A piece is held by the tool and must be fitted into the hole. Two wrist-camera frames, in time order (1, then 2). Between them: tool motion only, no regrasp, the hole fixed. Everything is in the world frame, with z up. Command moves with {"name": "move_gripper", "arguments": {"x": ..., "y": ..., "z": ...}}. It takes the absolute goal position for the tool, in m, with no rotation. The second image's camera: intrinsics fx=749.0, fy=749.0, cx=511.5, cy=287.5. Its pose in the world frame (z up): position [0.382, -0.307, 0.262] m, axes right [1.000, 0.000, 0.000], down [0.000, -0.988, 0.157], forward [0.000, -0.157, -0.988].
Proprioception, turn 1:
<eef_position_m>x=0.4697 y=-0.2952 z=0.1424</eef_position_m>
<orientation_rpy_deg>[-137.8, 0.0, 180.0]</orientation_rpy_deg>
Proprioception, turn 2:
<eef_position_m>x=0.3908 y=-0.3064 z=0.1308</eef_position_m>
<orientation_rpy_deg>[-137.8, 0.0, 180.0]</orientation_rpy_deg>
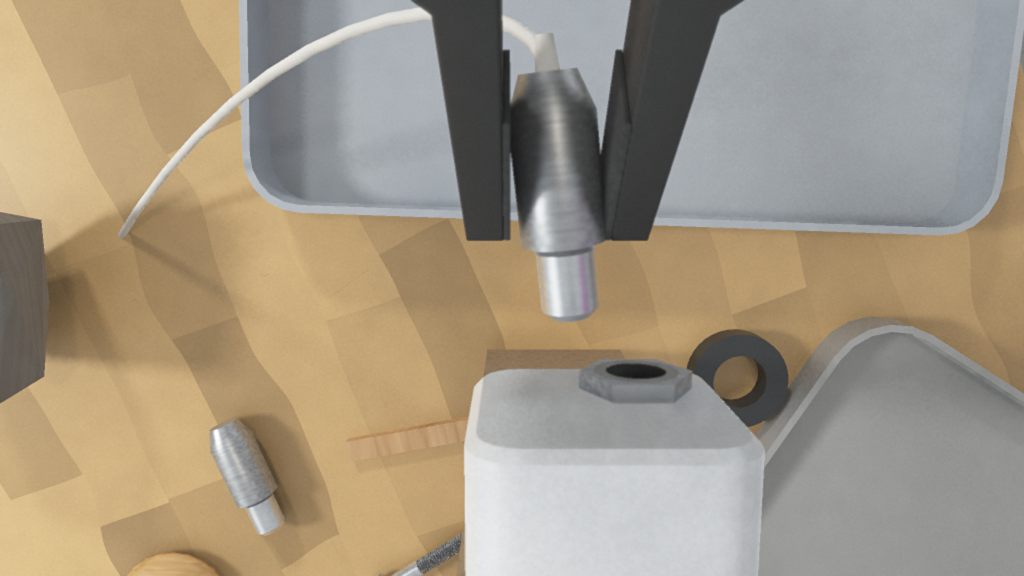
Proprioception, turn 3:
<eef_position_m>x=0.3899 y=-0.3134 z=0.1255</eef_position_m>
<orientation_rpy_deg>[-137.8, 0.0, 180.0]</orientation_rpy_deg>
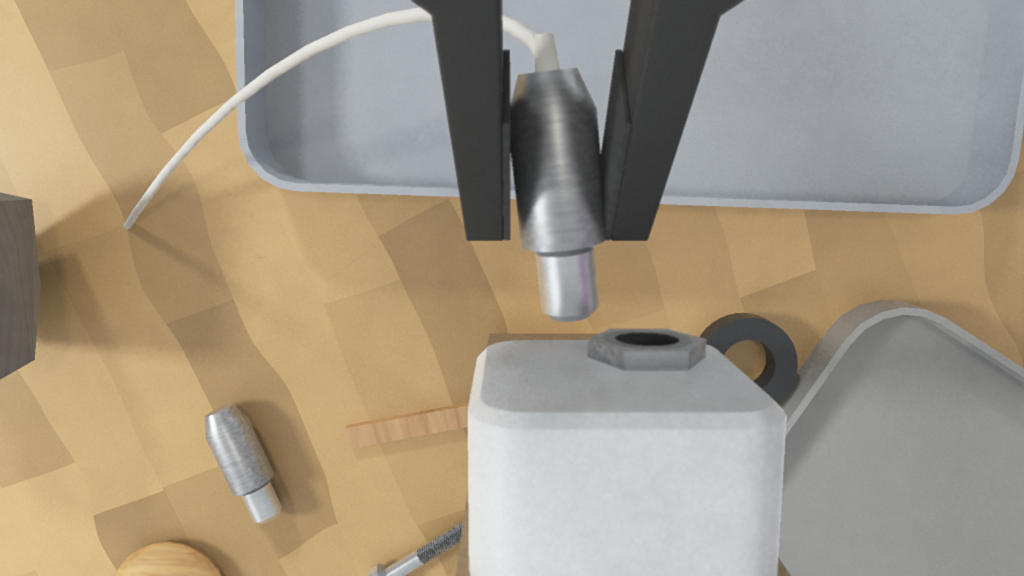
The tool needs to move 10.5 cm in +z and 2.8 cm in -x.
{"name": "move_gripper", "arguments": {"x": 0.3619, "y": -0.3134, "z": 0.2305}}
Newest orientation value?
[-137.8, 0.0, 180.0]
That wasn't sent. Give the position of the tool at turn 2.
x=0.3908 y=-0.3064 z=0.1308
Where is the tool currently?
x=0.3899 y=-0.3134 z=0.1255
